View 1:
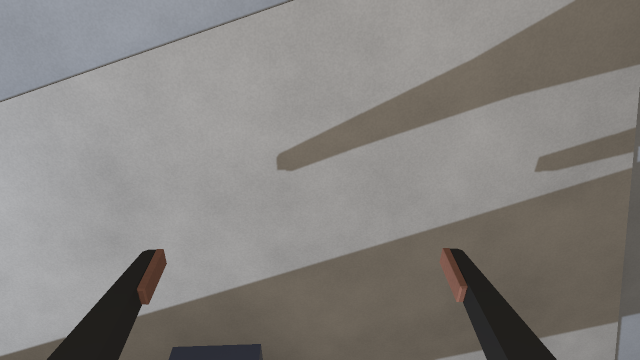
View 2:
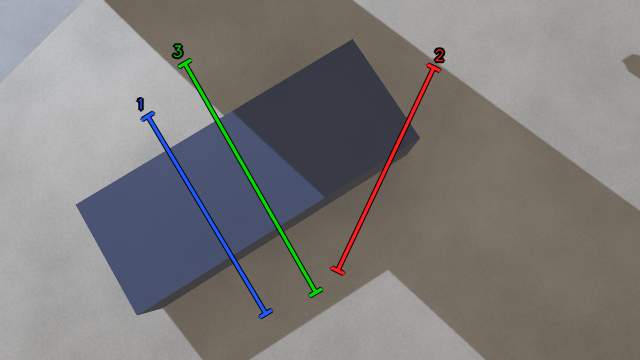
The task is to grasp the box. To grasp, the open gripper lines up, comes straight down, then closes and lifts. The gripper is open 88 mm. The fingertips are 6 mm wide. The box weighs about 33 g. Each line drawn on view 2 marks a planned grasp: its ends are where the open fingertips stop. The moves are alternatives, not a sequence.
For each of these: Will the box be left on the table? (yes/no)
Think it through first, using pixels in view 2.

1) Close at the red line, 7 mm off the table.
Open fingertips: (337, 270) and (433, 67)
Way in: clear.
The fingers overlap it by 20 mm from their tips.
They meet a corner or a slope.
That's too steep for friction to hold.
Answer: yes

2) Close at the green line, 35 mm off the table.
Open fingertips: (184, 63) and (315, 292)
Way in: clear.
Between the pads: nothing. They close 7 mm short of it.
Answer: yes
